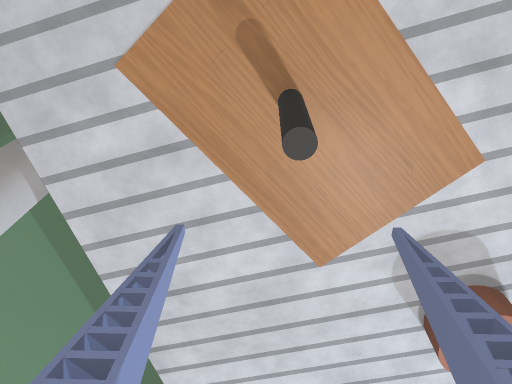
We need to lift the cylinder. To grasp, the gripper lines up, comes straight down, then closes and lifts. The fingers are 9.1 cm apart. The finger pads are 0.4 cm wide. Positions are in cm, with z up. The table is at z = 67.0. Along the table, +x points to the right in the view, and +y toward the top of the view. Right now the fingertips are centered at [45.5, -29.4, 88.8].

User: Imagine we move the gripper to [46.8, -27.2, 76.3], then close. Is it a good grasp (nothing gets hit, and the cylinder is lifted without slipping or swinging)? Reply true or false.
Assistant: false

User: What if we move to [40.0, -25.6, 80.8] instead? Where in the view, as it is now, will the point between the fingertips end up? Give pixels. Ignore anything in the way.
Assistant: [189, 98]

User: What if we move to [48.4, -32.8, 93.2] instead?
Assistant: [366, 371]

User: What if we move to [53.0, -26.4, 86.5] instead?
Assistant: [452, 147]

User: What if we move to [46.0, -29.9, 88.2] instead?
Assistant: [298, 232]
